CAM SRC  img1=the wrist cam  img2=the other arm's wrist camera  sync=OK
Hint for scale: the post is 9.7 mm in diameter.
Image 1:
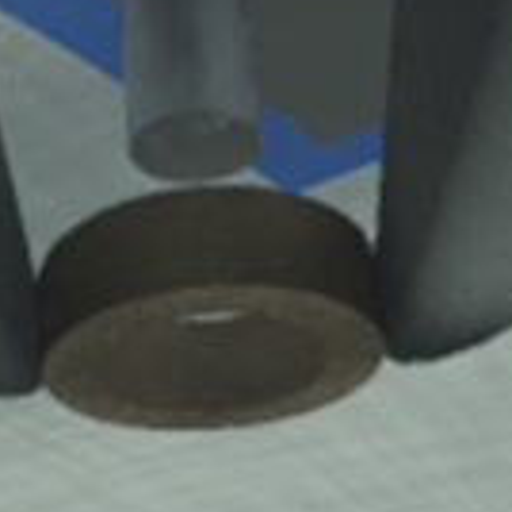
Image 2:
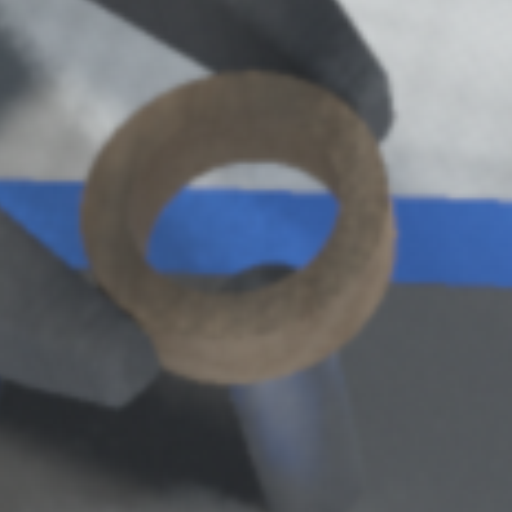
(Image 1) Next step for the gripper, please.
It's lined up and straight, so push it straight on.
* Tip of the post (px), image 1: [195, 148]
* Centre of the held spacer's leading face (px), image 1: [206, 269]
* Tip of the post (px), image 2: [268, 314]
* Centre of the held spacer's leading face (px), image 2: [248, 249]
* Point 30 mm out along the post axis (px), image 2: [215, 122]
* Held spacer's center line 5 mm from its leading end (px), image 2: [239, 218]
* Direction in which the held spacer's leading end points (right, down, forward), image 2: [-0.01, 0.57, 0.82]
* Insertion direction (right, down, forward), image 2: [-0.01, 0.57, 0.82]
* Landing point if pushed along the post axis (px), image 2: [265, 312]
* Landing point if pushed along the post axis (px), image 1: [195, 145]
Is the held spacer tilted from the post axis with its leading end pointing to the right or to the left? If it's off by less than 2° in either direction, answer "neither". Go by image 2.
neither
